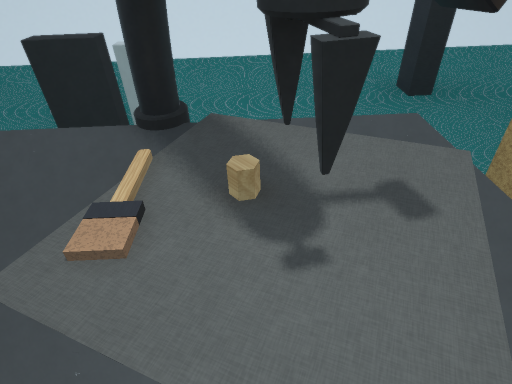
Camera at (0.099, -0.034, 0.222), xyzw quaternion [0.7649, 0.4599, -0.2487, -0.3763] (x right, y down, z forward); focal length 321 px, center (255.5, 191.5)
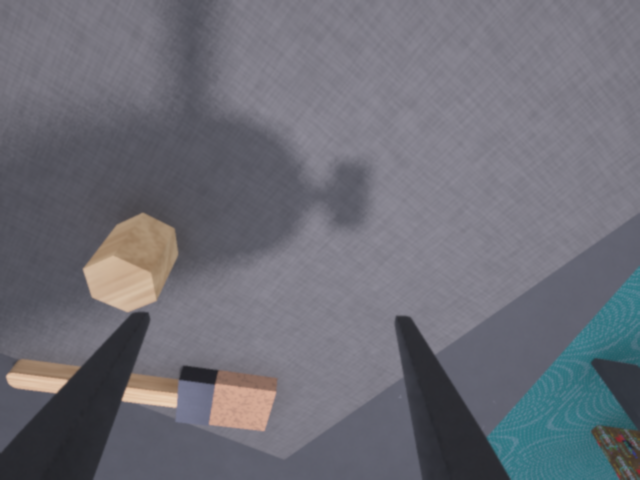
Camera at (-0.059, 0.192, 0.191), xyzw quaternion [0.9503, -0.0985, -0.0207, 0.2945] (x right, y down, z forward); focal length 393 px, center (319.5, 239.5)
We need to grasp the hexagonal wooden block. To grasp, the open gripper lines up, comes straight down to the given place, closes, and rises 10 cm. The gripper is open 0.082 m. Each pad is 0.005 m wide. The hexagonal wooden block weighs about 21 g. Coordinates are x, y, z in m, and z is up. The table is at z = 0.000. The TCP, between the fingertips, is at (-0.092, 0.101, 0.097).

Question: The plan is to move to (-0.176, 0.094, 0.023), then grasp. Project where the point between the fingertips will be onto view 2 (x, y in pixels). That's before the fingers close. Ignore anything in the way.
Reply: (131, 248)

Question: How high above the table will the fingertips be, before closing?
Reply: 0.023 m

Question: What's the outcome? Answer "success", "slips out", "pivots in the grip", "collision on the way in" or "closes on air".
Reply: success

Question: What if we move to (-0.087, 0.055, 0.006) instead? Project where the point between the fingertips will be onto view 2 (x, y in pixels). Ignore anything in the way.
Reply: (315, 259)

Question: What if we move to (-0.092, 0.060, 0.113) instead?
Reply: (300, 431)
